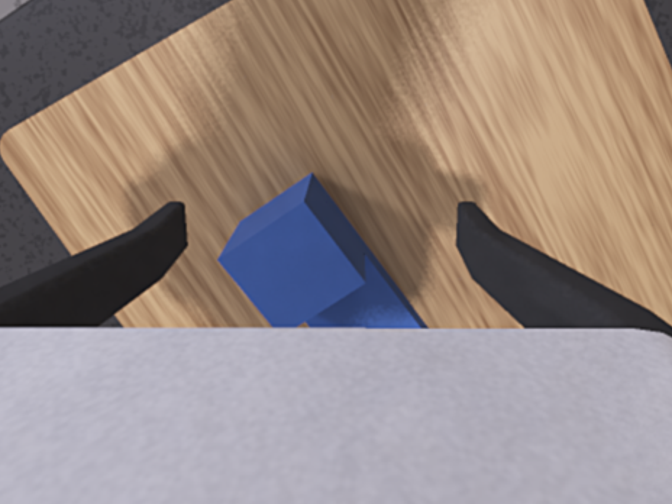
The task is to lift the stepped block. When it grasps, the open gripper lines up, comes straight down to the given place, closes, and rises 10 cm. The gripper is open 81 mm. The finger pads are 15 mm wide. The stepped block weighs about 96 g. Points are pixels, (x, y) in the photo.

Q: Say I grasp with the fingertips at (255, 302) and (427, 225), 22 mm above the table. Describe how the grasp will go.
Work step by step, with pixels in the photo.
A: Way in: clear.
The fingers overlap it by 16 mm from their tips.
Width at the pads: 41 mm
Once gripped, the pads press on it head-on.
Weight: about 96 g
Center of mass: (331, 286), 10 mm horizontally from the middle of where it's gripped
The pads can hold that.
Answer: It's held firmly, and lifts cleanly.
